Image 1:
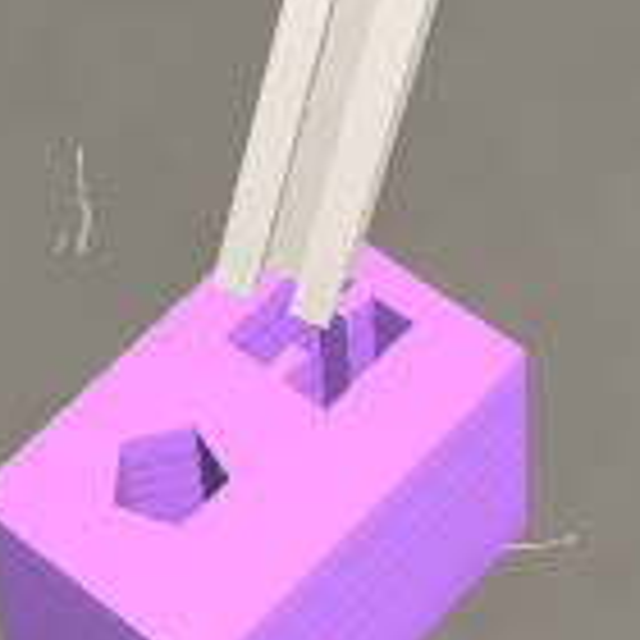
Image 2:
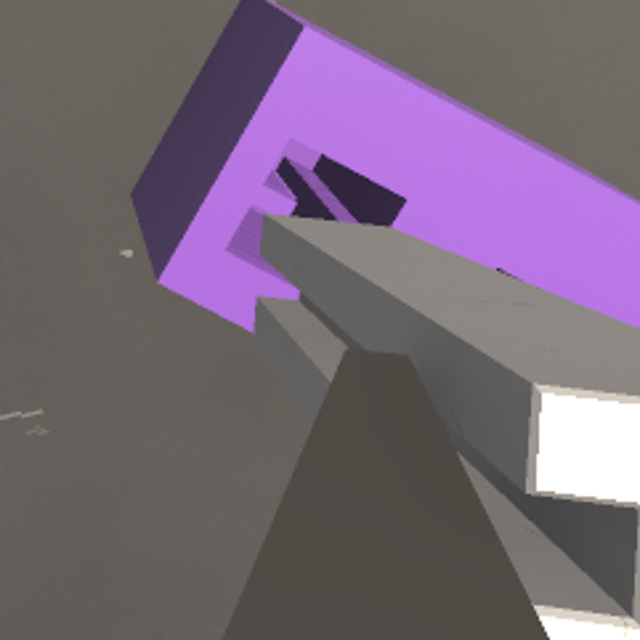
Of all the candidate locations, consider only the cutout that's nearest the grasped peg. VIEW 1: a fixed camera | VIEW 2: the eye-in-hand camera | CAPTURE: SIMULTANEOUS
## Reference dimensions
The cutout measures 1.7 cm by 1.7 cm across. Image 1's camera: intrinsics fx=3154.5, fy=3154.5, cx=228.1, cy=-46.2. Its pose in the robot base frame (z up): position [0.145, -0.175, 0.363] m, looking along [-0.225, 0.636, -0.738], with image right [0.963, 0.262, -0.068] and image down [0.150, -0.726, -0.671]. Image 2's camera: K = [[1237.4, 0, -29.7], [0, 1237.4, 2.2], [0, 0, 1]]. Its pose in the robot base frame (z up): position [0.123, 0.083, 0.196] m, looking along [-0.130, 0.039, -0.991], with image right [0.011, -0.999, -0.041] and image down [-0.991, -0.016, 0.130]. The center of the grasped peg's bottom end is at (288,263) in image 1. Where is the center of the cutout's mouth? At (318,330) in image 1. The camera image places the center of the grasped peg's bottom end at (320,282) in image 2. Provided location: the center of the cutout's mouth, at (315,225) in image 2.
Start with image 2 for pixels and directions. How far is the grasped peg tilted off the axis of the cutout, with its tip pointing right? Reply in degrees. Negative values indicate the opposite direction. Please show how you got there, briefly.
Tip at (320,282)
50 mm back along its center line: (433,369)
If it were straight, that would be at (470,502)
The difference has a component of 38.0 px left
At about 12.67 px/mm, that's 38.0 / 12.67 = 3.0 mm
Its back end leans asin(3.0 / 50) = 3° that way, so its tip points right
So: +3

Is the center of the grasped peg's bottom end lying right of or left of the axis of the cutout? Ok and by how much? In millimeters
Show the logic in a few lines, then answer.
Tip at (320,282), cutout at (315,225)
Gap along the axis ≈ 10.6 mm
Pushed straight in, it lands at (300,252)
Its miss has a component of 13.7 px left
Scale that way ≈ 7.86 px/mm
Offset = 13.7 / 7.86 = 1.7 mm
So: Left, 1.7 mm

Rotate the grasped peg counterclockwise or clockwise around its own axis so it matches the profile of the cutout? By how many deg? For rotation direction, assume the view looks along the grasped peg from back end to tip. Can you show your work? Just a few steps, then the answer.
Across its tip, its midline runs from (315,344) to (325,219)
Matched to the cutout, that would run from (291,336) to (349,227)
So it's rolled about 23° counterclockwise
So: Clockwise, 23 degrees

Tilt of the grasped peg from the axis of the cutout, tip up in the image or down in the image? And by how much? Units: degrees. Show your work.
Tip at (320,282)
50 mm back along its center line: (433,369)
If it were straight, that would be at (470,502)
The difference has a component of 125.0 px up in the image
At about 11.82 px/mm, that's 125.0 / 11.82 = 10.6 mm
Its back end leans asin(10.6 / 50) = 12° that way, so its tip points down in the image
So: Down, 12 degrees

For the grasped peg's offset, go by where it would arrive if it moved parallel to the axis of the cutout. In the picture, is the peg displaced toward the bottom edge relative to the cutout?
Yes

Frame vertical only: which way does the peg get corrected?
Toward the top
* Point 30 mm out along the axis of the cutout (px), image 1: (306,182)
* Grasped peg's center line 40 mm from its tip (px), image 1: (347,53)
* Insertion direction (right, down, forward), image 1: [0.07, 0.67, 0.74]
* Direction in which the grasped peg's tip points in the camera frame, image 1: [-0.15, 0.67, 0.73]
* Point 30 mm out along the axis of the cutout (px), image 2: (383,313)
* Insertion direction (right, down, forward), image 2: [0.04, -0.13, 0.99]
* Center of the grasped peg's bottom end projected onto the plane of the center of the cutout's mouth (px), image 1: (293,314)

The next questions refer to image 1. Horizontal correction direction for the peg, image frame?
right

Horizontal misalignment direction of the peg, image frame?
left
